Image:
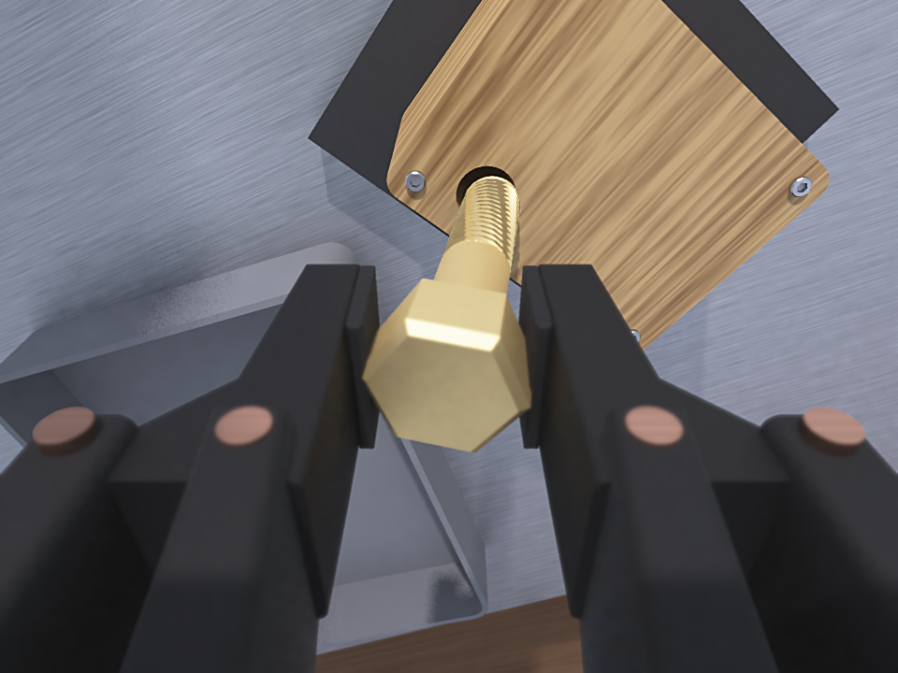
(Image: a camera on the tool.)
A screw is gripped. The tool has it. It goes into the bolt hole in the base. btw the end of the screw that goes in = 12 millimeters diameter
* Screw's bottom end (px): (492, 203)
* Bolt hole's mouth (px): (486, 195)
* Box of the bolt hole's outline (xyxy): [456, 166, 516, 223]
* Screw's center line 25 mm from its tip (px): (478, 256)
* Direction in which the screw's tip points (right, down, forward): [0.16, -0.55, 0.82]
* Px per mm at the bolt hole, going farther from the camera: 4.6
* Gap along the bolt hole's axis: 2.7 mm
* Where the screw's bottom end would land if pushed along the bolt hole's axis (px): (491, 198)
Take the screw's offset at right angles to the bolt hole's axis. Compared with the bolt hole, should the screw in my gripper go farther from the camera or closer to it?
It should go closer to the camera.
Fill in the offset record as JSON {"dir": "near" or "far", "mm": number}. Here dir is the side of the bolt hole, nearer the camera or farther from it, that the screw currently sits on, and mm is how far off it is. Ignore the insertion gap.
{"dir": "far", "mm": 0.8}
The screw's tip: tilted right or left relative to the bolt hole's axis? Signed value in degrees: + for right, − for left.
9
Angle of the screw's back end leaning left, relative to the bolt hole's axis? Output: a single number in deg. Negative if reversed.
9
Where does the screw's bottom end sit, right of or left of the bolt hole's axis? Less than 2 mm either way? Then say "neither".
neither
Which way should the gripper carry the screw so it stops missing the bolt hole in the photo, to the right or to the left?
It should carry it to the left.
